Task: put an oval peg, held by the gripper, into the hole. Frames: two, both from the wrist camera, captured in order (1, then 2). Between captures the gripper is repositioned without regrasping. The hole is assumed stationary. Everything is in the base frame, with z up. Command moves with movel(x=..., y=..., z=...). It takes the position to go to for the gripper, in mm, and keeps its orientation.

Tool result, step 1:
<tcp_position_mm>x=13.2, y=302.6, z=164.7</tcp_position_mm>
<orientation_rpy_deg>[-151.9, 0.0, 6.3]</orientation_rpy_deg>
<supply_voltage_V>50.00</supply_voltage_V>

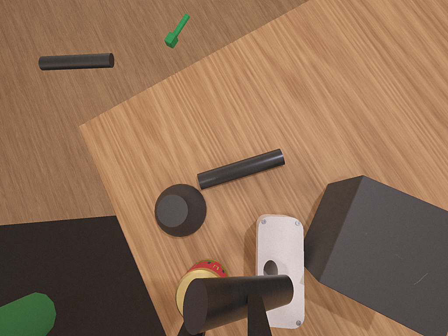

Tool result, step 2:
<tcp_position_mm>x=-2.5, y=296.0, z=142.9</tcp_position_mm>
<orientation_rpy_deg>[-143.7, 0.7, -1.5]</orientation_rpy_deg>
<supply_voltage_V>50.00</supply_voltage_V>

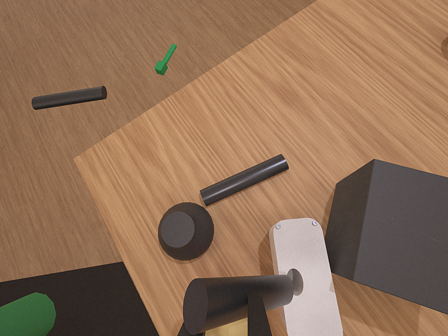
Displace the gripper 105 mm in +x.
movel(x=102.5, y=296.0, z=142.9)

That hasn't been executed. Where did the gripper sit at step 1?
x=13.2, y=302.6, z=164.7
